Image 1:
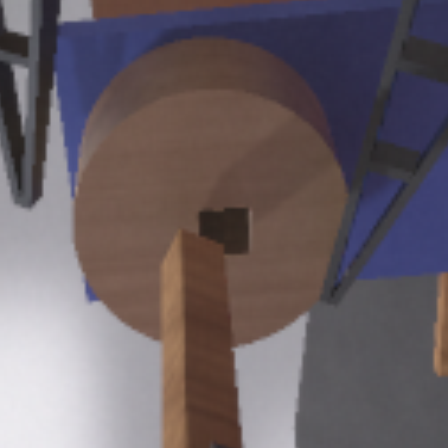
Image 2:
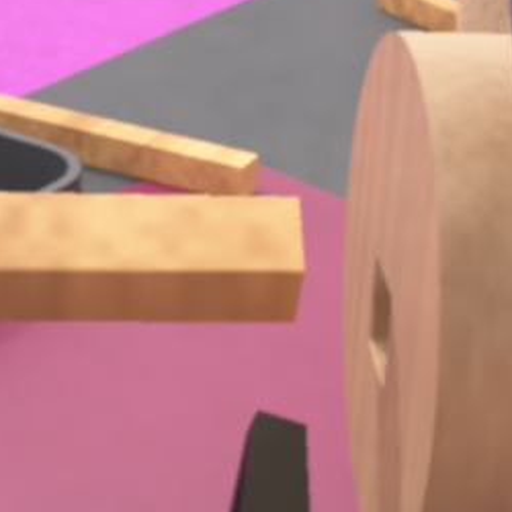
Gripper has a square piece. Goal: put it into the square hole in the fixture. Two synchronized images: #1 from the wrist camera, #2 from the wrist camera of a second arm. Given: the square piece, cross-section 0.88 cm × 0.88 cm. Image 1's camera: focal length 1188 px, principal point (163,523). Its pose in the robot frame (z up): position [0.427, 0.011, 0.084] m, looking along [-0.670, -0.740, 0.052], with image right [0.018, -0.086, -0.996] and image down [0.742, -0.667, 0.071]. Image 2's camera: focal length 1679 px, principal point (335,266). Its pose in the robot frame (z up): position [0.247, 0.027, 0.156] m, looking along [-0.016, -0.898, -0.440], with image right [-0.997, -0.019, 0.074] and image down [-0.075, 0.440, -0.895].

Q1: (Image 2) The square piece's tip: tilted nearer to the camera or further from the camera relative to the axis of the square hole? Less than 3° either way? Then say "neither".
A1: neither
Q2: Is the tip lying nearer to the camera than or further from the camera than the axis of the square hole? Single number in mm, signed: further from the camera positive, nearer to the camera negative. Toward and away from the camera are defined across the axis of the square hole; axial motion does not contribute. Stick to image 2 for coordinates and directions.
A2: -3
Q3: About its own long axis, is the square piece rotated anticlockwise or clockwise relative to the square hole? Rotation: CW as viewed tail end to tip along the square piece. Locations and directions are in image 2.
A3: Clockwise
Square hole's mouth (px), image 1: (225,232)
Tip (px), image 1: (192,257)
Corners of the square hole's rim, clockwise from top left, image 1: (199,211), (249,207), (251,253), (202,257)
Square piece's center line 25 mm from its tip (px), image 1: (195,328)
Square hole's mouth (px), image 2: (379,321)
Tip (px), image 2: (296,260)
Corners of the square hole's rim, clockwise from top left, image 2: (376,257), (391,301), (382,386), (368,339)
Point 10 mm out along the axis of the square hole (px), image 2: (277,320)
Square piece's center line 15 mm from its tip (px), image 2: (136,258)
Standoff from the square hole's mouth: 9 mm
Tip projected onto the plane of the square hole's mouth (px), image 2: (385,261)
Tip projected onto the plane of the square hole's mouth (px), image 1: (191,236)
